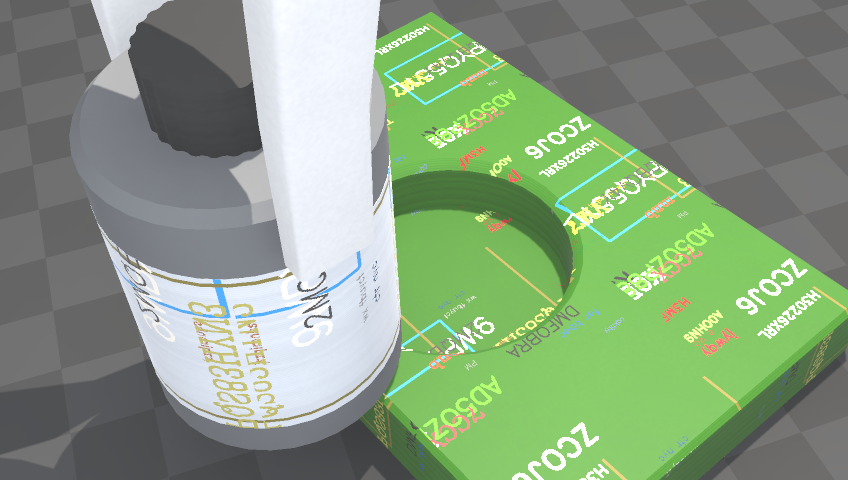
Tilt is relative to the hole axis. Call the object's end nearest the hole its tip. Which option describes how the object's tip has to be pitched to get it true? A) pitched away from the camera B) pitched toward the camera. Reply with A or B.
B
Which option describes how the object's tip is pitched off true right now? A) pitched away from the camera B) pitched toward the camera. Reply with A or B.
A
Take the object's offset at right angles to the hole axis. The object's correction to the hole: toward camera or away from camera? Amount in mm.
Away from camera, 22 mm.
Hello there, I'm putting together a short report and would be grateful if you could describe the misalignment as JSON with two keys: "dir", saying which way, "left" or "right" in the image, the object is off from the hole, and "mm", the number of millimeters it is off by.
{"dir": "left", "mm": 36}
